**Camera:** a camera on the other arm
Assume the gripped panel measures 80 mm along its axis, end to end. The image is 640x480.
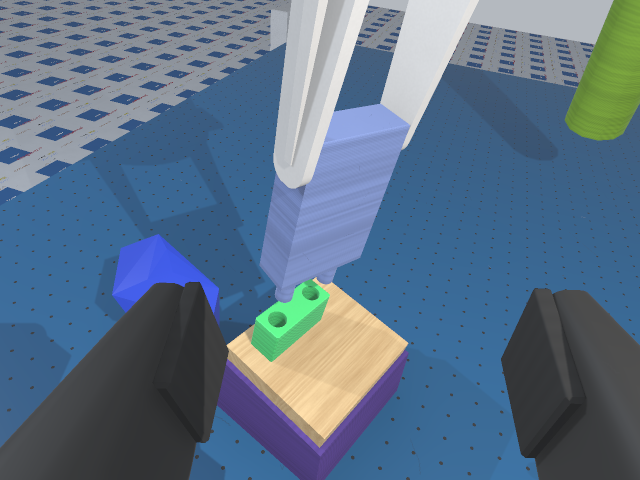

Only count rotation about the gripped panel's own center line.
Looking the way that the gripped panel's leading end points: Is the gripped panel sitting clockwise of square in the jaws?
Yes
